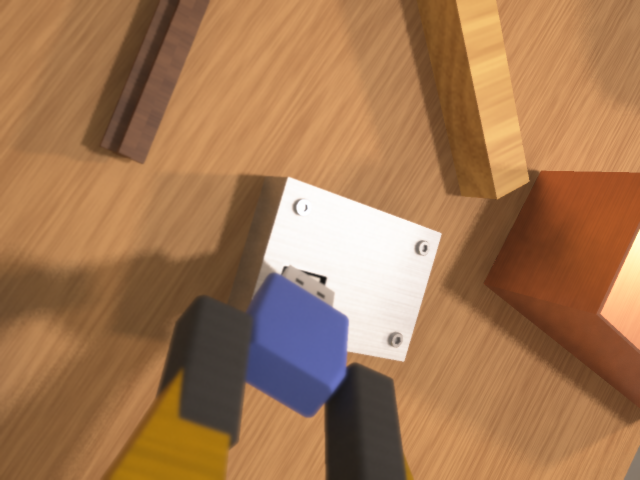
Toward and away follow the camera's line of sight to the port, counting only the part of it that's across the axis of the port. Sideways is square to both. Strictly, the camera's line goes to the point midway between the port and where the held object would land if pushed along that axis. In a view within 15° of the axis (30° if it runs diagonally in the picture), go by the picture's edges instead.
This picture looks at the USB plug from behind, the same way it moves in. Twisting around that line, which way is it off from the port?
Clockwise.
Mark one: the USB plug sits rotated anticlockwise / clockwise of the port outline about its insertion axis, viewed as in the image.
clockwise
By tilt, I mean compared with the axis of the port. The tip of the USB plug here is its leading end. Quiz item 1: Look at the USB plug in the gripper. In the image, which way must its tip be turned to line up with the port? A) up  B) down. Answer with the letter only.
B
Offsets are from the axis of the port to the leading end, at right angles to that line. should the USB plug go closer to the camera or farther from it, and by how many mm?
farther from the camera, 3.0 mm
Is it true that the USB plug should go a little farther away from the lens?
Yes
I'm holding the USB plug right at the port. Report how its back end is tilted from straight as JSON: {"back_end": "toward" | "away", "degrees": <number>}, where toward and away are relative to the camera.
{"back_end": "toward", "degrees": 27}
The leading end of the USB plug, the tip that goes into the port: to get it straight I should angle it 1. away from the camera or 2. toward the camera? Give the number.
2
